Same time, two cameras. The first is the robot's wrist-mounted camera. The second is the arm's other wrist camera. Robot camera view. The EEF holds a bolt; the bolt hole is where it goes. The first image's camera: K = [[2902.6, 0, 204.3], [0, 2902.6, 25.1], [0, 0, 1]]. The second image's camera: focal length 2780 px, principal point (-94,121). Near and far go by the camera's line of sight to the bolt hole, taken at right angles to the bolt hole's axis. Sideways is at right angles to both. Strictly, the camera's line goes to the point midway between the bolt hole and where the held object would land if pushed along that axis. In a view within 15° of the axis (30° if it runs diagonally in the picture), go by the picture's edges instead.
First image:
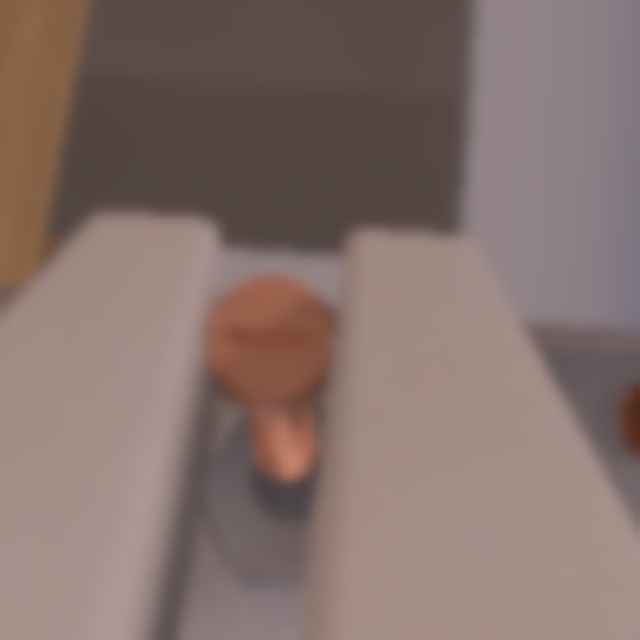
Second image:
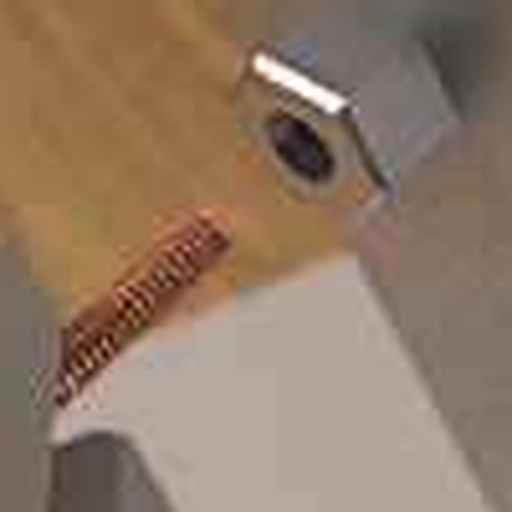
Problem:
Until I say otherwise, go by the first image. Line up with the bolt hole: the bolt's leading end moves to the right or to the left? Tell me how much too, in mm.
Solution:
0 mm

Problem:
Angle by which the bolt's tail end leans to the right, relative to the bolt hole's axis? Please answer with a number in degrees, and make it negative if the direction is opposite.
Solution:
0

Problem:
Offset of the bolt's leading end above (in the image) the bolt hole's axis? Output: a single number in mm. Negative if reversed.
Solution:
0
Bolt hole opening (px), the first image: (291,480)
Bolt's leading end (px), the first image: (286,449)
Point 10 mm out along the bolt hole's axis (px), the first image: (285,438)
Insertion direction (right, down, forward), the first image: [0.06, 0.35, 0.93]
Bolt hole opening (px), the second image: (300,148)
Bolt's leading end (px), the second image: (212,229)
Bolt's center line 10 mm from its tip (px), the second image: (73,358)
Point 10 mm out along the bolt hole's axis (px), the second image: (166,272)
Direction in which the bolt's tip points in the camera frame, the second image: [0.70, -0.58, 0.42]
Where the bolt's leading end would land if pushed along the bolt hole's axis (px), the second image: (299,150)
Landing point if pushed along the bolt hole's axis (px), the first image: (290,476)
